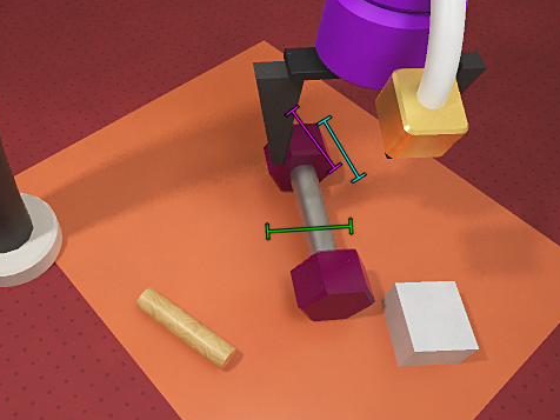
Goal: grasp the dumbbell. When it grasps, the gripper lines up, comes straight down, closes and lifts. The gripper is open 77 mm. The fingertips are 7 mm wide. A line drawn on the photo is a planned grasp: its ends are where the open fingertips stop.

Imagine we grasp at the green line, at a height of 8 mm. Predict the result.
It's held firmly, and lifts cleanly.
